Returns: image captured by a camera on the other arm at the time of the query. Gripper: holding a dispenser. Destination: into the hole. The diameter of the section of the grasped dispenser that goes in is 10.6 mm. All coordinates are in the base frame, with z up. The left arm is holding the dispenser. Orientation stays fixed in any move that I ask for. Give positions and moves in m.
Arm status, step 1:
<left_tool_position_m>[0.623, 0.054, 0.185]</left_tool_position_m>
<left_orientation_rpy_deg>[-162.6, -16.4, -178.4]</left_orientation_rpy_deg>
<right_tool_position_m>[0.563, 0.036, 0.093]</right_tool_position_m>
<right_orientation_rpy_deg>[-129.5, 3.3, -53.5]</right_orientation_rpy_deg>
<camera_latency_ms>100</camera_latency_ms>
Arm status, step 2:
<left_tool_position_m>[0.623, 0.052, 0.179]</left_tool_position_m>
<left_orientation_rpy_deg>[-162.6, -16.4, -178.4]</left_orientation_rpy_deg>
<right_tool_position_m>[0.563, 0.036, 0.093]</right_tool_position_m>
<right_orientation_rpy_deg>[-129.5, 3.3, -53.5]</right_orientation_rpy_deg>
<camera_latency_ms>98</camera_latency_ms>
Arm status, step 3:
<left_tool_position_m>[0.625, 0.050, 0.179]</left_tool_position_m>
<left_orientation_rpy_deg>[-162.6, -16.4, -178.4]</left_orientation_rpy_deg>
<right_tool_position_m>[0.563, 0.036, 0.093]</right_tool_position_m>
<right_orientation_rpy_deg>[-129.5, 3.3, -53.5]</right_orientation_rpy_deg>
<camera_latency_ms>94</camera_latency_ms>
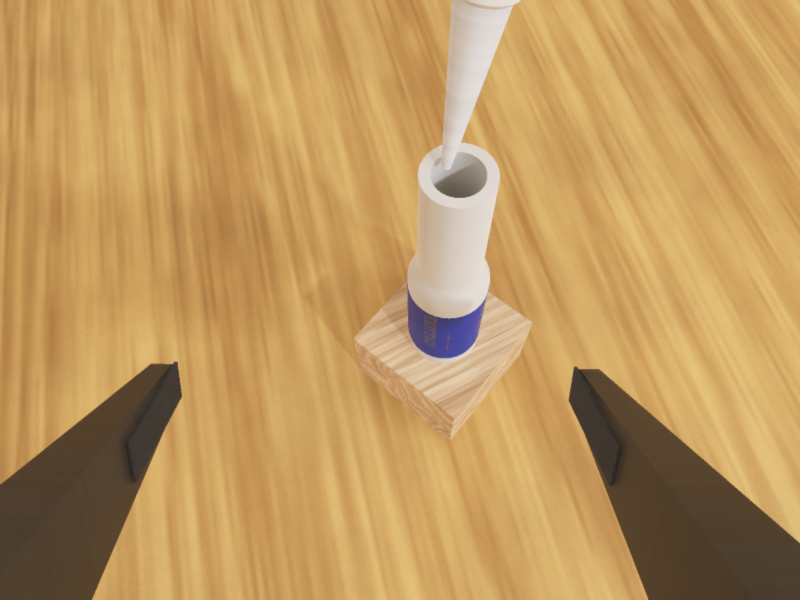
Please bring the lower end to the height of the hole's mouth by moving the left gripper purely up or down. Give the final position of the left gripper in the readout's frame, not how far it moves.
[0.625, 0.050, 0.179]

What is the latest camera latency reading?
94 ms
